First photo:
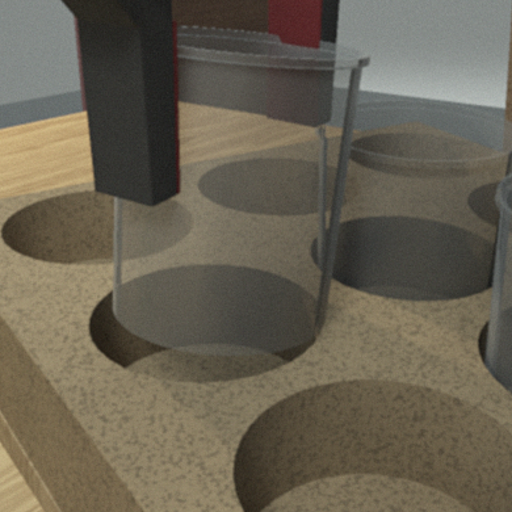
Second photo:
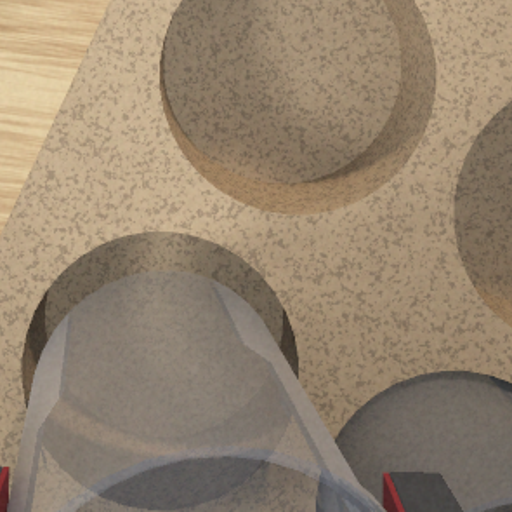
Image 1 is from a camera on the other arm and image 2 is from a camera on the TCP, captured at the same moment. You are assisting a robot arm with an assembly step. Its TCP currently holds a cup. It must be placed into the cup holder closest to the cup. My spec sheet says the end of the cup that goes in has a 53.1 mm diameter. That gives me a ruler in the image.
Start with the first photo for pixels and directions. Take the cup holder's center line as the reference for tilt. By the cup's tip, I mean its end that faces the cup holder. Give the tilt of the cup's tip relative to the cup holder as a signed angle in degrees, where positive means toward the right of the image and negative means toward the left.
-4°

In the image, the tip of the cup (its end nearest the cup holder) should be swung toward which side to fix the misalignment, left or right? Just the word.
right

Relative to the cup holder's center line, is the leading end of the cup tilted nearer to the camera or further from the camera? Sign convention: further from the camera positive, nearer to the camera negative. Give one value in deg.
-6

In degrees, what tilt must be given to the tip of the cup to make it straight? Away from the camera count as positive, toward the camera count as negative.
+6°

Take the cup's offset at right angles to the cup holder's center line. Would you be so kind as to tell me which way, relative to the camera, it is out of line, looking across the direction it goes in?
Toward the camera

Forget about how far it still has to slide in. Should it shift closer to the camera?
No
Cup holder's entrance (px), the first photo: (208, 315)
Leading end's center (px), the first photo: (220, 307)
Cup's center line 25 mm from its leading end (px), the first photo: (228, 213)
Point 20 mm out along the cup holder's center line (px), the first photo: (207, 244)
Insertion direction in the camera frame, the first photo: [-0.04, 0.93, 0.37]
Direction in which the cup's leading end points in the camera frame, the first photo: [-0.11, 0.96, 0.26]
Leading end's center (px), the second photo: (159, 398)
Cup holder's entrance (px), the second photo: (160, 370)
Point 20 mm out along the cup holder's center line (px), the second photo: (156, 424)
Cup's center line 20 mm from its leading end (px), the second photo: (169, 456)
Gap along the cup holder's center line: 4 mm
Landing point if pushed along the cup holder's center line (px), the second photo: (160, 389)
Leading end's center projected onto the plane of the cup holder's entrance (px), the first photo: (220, 319)

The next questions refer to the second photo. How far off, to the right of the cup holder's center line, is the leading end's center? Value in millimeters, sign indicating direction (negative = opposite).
0
